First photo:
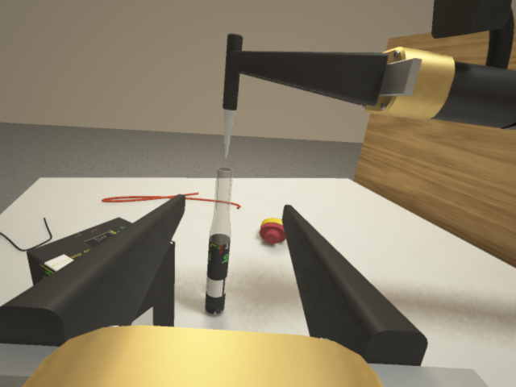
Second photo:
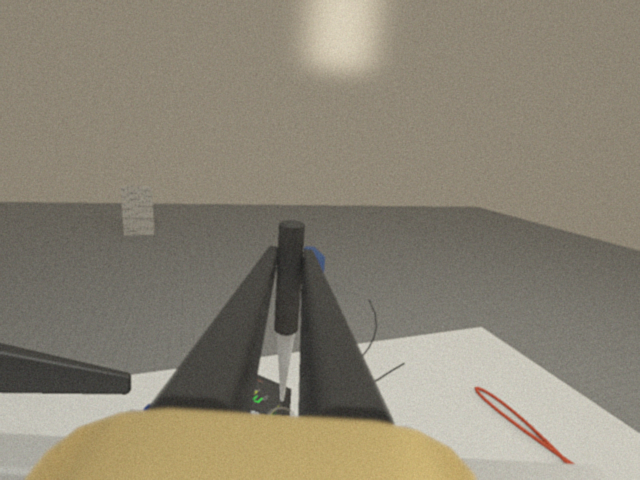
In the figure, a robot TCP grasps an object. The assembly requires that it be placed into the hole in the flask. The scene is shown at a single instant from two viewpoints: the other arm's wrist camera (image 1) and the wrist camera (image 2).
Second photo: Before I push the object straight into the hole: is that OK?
Yes. It's lined up and straight, so slide it straight in.
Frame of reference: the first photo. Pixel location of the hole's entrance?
[225, 169]
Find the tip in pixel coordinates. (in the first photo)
[226, 157]
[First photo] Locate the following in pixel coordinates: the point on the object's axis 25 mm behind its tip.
[228, 127]
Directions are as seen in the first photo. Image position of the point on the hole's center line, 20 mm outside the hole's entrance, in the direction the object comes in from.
[226, 145]
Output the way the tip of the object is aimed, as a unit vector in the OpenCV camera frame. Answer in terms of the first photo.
[-0.11, 0.93, 0.35]
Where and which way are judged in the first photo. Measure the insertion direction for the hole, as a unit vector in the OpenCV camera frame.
[-0.11, 0.93, 0.35]
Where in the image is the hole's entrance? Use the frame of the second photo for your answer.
[281, 416]
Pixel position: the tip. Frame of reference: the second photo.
[282, 400]
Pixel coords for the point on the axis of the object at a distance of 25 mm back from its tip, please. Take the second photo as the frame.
[284, 355]
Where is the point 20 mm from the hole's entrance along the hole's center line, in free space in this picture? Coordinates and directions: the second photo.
[283, 382]
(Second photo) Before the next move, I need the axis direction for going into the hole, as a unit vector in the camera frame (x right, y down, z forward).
[-0.08, 0.96, 0.27]
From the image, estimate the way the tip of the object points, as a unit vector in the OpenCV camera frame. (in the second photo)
[-0.08, 0.96, 0.27]
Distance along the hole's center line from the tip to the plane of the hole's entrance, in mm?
10.1 mm
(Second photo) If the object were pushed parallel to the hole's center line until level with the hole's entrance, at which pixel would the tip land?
[281, 416]
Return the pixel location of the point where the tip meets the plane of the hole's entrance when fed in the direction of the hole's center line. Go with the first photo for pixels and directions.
[225, 169]
